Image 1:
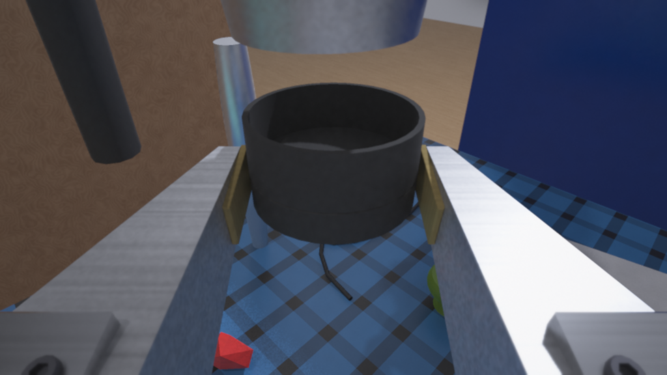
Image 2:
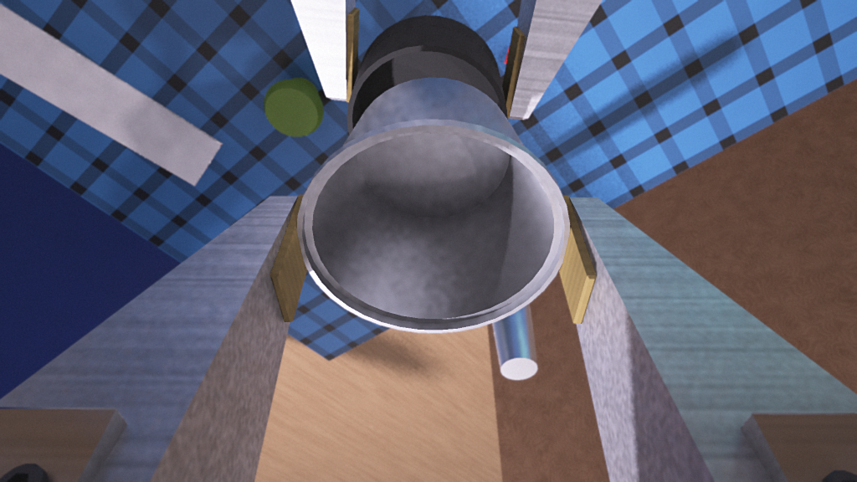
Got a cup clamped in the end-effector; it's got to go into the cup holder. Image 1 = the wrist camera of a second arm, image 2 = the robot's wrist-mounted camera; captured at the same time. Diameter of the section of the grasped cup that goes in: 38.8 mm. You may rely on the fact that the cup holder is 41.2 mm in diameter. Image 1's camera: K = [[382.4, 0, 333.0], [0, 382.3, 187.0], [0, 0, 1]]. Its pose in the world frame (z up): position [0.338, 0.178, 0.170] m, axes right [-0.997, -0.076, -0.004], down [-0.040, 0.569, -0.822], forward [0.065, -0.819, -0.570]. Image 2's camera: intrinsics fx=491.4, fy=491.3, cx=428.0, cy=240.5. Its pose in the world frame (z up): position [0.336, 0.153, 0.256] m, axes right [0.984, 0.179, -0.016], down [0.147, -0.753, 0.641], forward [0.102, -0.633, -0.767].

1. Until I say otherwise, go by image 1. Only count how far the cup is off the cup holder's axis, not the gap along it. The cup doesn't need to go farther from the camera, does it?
Yes, it does.

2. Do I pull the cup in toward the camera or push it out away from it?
Push it out away from the camera, 2.9 mm.

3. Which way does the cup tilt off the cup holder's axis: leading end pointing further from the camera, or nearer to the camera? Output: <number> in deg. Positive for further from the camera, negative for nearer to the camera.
+1
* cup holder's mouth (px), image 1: [333, 111]
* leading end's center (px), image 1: [325, 29]
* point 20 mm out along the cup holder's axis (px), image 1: [333, 23]
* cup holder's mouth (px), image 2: [427, 126]
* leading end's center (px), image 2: [433, 155]
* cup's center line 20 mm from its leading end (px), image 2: [433, 204]
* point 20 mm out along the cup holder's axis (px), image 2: [424, 166]
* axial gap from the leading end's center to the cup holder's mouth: 19.3 mm
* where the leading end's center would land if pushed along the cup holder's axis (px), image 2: [434, 117]
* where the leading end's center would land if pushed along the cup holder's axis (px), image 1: [326, 115]

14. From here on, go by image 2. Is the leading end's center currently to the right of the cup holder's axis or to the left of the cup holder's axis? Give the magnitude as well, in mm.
right, 1.9 mm
